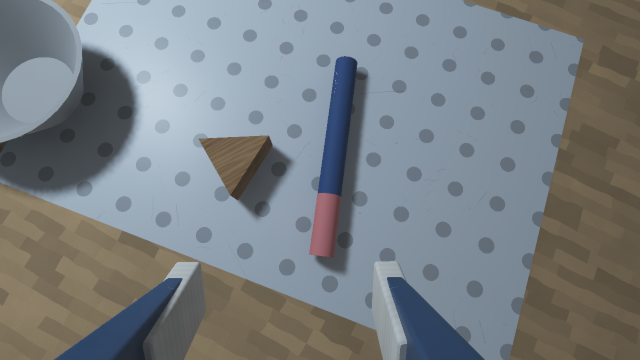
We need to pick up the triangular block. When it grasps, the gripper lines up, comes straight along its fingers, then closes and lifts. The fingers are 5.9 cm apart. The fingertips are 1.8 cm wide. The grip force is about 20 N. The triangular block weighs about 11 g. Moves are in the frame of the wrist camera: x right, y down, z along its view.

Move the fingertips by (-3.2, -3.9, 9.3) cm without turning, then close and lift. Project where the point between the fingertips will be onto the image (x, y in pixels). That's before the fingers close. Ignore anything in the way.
(250, 177)

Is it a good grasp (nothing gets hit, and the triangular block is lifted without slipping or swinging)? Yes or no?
No

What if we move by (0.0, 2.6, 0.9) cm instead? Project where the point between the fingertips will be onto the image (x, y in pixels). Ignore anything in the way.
(289, 348)

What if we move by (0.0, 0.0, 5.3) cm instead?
(298, 255)

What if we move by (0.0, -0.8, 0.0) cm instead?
(287, 265)
